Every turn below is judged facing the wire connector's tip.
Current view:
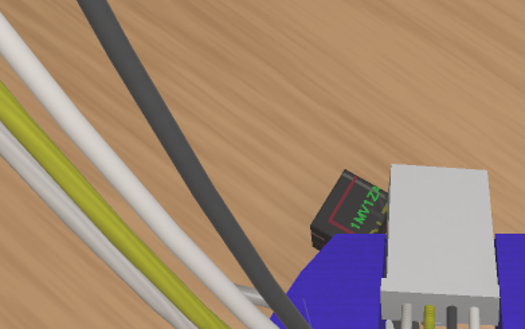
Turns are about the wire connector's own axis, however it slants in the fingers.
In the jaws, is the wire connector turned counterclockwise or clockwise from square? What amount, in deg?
Counterclockwise, 7 degrees
